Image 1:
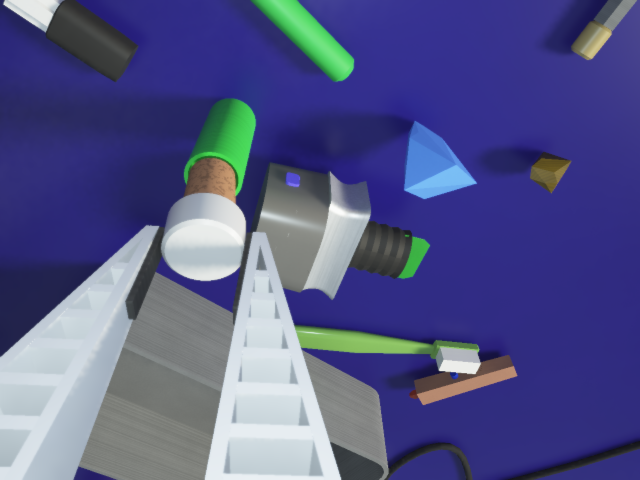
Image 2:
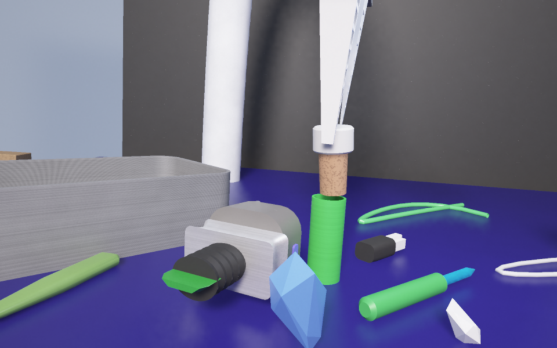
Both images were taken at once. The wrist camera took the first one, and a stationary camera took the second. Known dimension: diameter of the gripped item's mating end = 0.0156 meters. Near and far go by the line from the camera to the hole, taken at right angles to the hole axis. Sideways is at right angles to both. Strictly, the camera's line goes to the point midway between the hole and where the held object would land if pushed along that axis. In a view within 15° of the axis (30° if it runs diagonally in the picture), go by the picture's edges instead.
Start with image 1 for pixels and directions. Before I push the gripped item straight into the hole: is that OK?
Not yet. Tilt the gripped item's tail end 6.3 degrees left, pivoting on its tip. Shift the gripped item 2 mm away from the camera. Then slide it straight in.
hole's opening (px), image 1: (213, 178)
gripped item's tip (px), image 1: (212, 177)
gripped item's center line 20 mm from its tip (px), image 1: (207, 215)
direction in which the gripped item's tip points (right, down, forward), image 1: [-0.10, -0.65, 0.76]
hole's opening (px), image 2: (329, 197)
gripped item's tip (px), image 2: (333, 192)
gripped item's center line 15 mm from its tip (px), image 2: (333, 166)
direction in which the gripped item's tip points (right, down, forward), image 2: [0.02, 0.98, 0.21]
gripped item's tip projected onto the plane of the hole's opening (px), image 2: (332, 197)
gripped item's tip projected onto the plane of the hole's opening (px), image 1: (213, 173)
